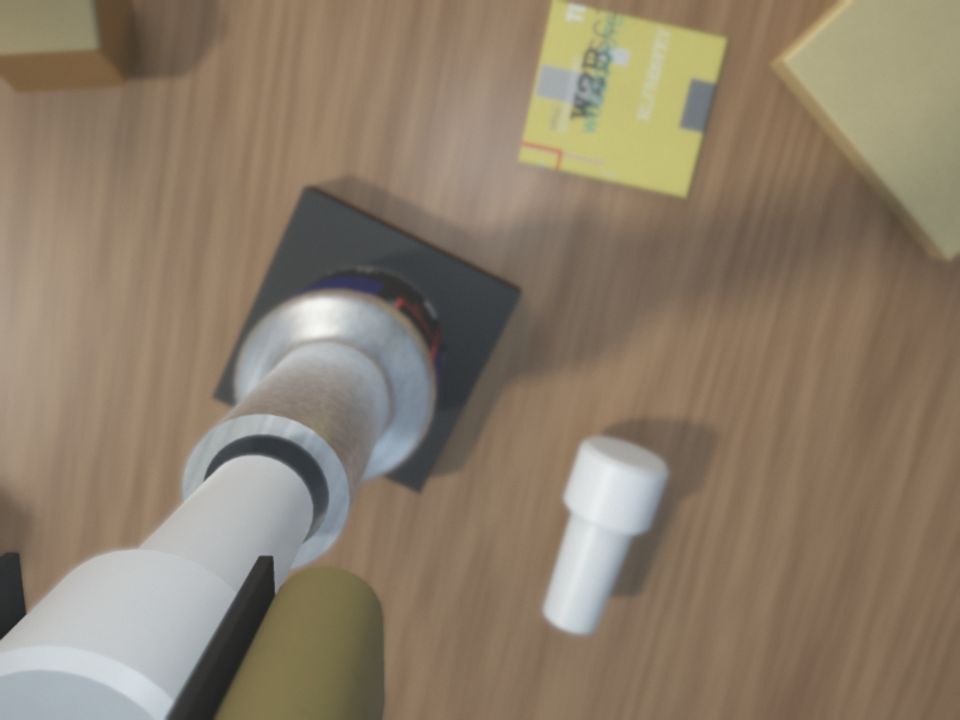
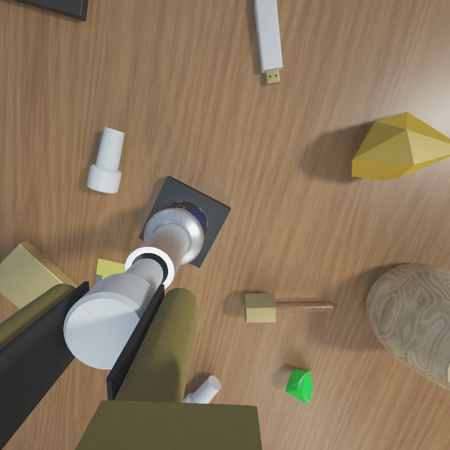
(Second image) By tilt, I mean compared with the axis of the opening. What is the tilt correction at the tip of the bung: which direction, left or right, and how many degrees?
Right, 4°
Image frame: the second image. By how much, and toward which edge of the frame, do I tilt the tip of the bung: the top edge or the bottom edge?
4° toward the top edge
